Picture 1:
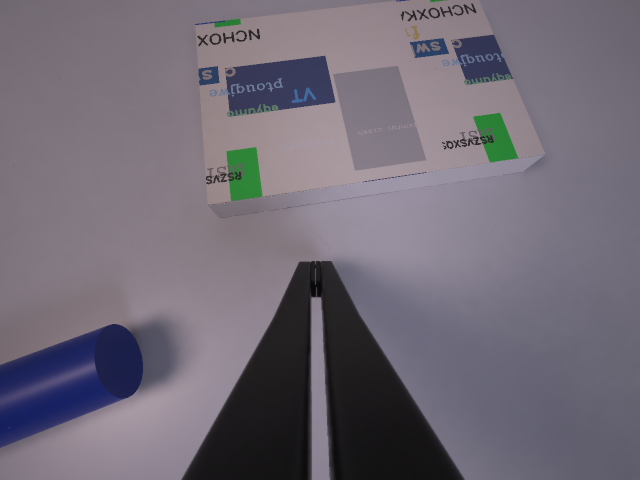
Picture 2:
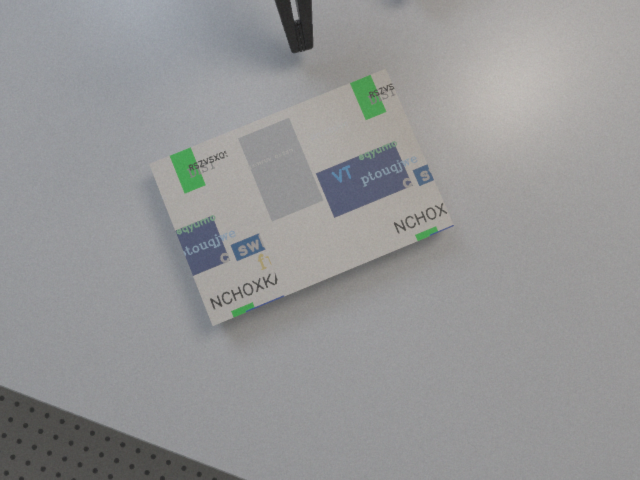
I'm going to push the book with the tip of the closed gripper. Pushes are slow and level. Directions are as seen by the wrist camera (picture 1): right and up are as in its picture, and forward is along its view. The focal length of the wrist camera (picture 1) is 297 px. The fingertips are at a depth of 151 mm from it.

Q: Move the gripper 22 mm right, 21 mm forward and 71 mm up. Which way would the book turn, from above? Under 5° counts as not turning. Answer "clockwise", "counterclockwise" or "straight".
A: straight

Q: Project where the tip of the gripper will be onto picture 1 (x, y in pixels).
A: (354, 142)
